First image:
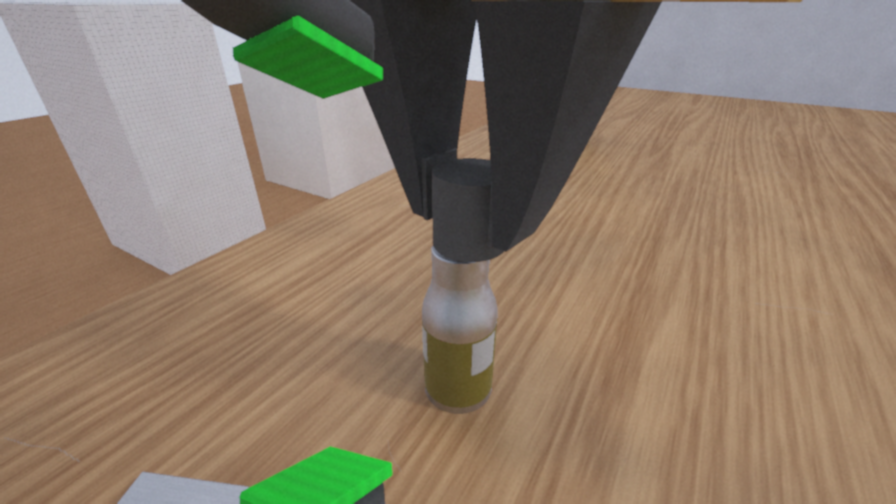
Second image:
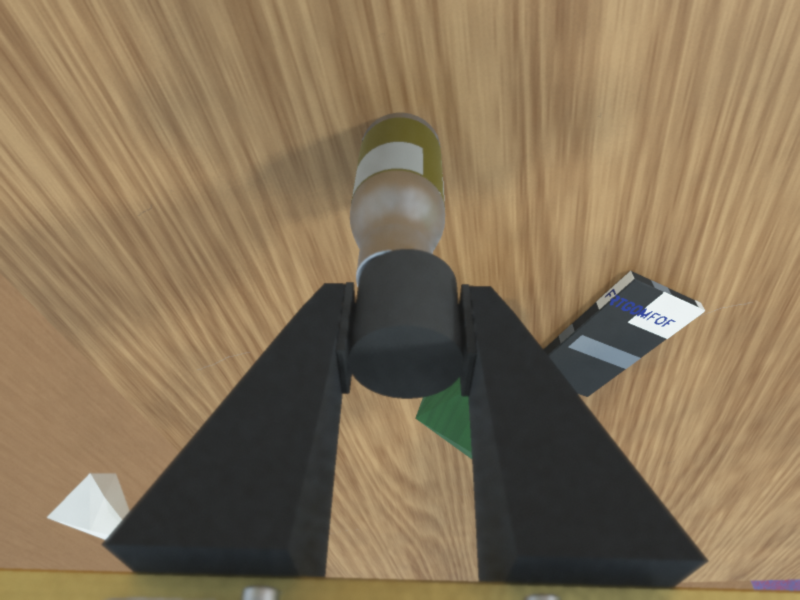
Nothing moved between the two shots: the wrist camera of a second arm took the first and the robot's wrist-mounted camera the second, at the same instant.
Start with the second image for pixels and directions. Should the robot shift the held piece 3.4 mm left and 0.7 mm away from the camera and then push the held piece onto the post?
Yes. It's already straight, so go ahead.
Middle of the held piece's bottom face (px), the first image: (469, 243)
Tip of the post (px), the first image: (460, 247)
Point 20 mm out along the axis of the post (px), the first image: (461, 194)
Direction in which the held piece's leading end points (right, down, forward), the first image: [-0.02, 0.86, 0.51]
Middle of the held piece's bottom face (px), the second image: (407, 287)
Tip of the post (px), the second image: (394, 281)
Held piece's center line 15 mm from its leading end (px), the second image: (406, 329)
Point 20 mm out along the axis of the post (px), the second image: (391, 339)
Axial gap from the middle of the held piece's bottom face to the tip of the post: 2.8 mm
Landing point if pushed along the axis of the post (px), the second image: (407, 280)
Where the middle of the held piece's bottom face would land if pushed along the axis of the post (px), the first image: (469, 250)
